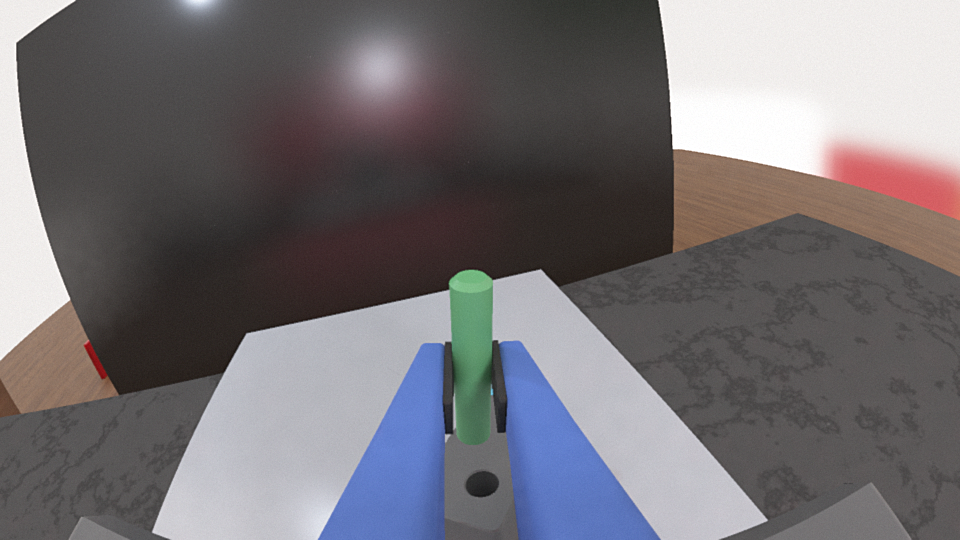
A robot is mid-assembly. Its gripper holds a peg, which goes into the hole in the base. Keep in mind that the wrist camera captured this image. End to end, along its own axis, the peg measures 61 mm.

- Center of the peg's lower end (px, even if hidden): (473, 435)
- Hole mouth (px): (481, 483)
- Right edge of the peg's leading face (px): (484, 434)
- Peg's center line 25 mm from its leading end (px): (472, 382)
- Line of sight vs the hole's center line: 37°
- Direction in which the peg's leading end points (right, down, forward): [0.00, 0.91, 0.42]

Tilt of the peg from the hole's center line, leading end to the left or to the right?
Left

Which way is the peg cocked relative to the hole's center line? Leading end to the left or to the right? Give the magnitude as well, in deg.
8° left

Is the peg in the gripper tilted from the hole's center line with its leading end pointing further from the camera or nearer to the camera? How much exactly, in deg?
3° further

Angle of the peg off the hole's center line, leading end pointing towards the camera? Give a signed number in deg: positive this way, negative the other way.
-3
